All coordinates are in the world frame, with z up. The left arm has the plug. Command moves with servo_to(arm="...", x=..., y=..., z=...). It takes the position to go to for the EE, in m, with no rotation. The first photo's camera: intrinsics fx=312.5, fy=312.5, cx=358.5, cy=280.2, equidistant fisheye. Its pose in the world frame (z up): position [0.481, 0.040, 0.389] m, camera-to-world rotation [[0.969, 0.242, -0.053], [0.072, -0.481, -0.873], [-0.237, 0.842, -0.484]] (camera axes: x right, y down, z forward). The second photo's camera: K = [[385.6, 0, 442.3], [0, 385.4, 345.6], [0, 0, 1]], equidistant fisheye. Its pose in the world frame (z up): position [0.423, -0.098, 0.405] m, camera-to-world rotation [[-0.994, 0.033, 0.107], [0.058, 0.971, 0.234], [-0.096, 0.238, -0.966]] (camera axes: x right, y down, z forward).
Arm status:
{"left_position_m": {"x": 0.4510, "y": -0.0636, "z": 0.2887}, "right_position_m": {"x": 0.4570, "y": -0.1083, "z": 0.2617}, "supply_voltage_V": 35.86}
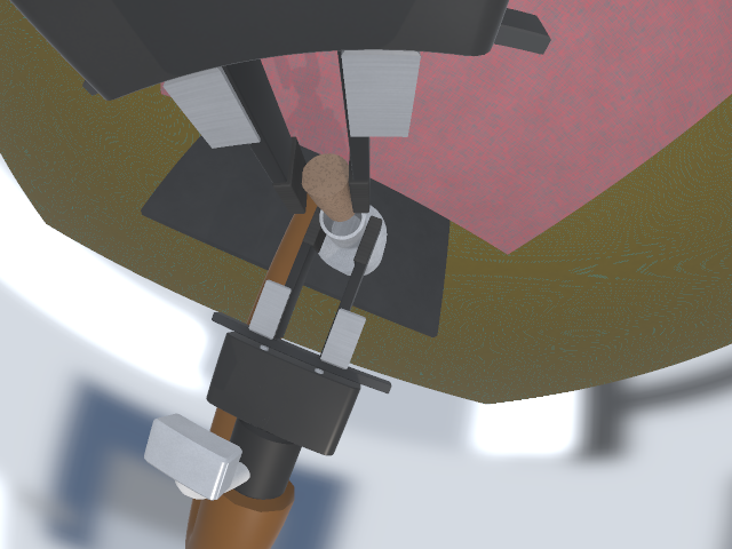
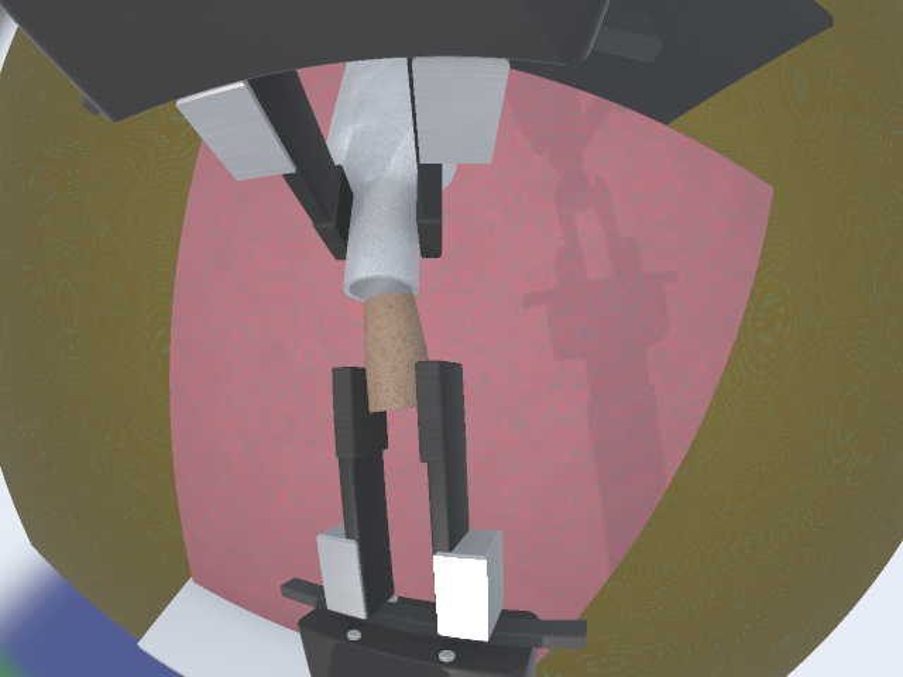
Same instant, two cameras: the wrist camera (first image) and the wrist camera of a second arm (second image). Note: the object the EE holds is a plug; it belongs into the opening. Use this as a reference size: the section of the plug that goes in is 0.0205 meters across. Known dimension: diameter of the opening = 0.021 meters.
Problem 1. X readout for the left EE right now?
0.4510 m

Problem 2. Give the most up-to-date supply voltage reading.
35.86 V
